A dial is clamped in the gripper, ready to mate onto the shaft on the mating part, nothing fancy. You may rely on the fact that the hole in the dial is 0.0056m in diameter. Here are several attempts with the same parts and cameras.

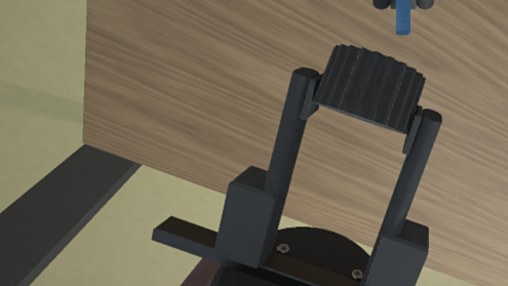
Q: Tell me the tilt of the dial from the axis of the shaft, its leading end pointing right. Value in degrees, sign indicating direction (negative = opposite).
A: 19

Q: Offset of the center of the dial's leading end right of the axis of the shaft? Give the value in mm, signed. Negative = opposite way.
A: -8.0

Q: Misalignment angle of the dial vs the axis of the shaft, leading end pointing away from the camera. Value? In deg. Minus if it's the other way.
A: -1
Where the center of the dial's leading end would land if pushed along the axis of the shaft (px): [380, 33]

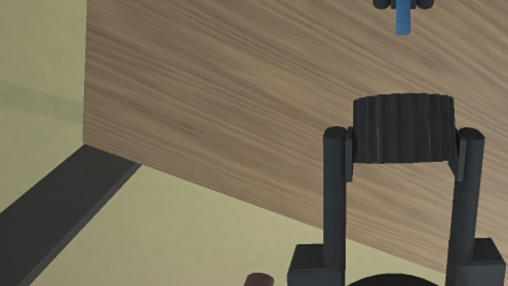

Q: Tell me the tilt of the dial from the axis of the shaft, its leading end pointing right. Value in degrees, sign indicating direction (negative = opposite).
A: -2

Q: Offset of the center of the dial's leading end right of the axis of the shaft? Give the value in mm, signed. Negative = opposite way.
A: 0.1

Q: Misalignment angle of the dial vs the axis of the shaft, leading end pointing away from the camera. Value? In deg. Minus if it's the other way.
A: 0
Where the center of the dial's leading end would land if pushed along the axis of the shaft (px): [403, 32]

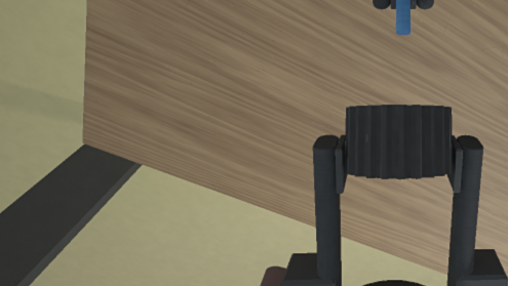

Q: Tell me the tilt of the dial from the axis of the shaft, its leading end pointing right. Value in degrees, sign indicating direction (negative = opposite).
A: 0

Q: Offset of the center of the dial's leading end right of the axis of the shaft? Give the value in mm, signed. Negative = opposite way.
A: -1.5

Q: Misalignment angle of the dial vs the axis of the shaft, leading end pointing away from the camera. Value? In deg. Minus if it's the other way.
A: -4
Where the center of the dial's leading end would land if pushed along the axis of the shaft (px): [399, 27]

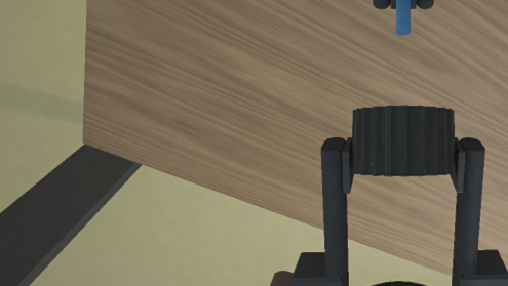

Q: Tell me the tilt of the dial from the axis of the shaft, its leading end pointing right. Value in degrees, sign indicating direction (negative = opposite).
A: 0

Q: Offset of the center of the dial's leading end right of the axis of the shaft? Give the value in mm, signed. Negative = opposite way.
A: 0.0

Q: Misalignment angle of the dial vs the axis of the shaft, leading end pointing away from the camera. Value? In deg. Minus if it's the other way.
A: 0
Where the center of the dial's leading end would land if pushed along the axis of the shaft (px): [403, 32]

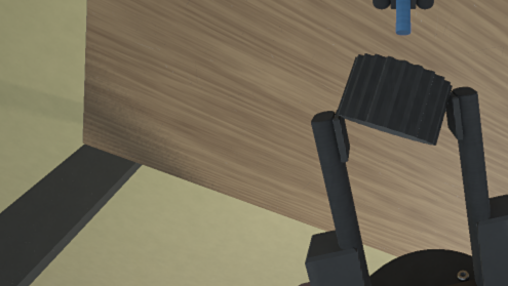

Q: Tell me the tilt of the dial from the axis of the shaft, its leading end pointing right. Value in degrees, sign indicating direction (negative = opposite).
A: 17

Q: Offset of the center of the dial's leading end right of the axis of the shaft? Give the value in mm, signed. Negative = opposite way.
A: 0.1

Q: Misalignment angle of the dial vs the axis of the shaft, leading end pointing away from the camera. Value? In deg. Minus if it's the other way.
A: 1
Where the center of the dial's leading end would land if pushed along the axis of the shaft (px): [403, 30]

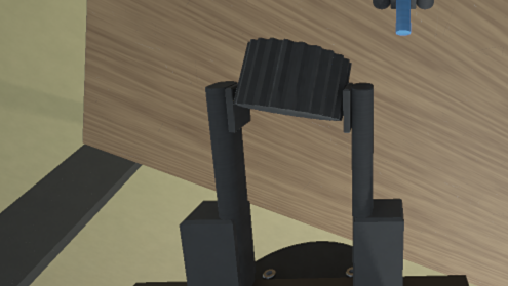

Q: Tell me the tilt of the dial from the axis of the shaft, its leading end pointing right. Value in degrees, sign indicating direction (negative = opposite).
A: 7

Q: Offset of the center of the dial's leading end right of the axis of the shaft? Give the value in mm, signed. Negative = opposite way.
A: -34.3
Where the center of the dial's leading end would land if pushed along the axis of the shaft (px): [303, 29]

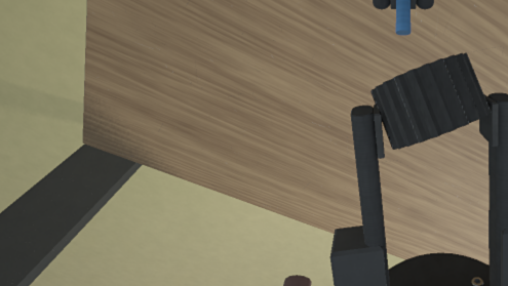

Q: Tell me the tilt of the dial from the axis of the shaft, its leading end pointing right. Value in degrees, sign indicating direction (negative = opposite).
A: -21

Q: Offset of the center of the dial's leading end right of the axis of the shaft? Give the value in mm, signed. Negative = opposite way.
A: 5.2

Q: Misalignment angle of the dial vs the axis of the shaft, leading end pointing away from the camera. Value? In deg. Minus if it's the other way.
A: -6
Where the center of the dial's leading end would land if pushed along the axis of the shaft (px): [418, 27]

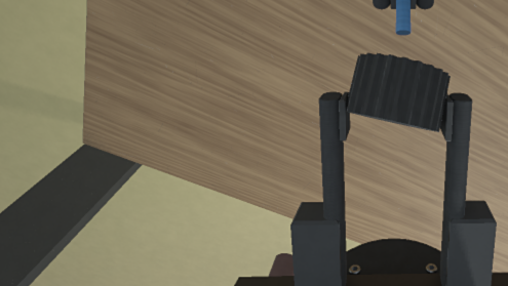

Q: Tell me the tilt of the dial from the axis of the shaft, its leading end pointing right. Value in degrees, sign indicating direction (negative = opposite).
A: 12

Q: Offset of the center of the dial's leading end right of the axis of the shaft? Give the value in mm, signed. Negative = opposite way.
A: 0.2

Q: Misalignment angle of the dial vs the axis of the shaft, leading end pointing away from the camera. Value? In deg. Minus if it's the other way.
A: -3
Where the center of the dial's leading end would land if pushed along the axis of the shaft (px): [403, 36]
